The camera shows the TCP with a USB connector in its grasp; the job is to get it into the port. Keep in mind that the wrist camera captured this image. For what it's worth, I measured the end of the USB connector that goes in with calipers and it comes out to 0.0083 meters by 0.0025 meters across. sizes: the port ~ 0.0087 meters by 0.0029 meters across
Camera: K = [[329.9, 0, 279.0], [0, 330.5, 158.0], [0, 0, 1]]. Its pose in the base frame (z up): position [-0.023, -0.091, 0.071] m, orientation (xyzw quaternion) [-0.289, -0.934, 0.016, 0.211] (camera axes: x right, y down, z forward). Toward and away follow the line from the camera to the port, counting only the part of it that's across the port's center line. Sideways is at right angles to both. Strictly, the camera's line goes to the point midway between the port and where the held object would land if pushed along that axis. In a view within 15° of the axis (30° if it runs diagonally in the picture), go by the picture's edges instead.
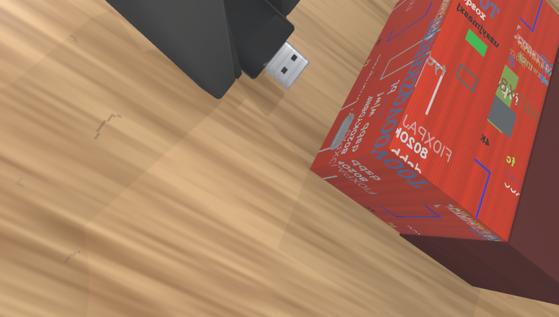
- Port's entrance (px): (342, 131)
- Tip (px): (298, 75)
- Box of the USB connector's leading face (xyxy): [287, 61, 309, 89]
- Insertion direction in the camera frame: [0.80, 0.55, 0.24]
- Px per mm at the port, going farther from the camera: 1.5
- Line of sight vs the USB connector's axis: 84°
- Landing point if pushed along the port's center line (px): (350, 115)
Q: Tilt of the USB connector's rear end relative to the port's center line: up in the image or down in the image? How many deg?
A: 3° up
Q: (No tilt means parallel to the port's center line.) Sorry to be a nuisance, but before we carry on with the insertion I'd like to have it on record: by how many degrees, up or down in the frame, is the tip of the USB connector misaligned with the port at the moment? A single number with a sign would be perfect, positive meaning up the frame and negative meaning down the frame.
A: -3°
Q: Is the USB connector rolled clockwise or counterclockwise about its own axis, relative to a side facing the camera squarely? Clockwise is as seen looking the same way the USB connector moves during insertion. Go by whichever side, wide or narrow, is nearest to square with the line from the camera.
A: Counterclockwise
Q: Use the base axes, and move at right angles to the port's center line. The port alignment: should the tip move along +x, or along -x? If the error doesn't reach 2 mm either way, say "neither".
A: +x
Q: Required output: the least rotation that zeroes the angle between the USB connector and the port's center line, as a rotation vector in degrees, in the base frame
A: [0, 0, 4]
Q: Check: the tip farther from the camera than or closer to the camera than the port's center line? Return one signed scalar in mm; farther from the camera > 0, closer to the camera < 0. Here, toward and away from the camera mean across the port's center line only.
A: 2.7
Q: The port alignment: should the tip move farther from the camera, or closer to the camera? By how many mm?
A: 2.7 mm closer
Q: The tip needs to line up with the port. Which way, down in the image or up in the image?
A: Down
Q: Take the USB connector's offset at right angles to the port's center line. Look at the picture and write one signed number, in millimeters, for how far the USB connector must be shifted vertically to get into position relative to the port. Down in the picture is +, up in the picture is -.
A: +3.9 mm
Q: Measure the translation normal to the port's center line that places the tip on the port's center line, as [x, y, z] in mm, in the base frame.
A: [4.4, 1.9, 0.1]
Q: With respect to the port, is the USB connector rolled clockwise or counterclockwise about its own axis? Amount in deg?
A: 12° clockwise
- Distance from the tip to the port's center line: 4.8 mm
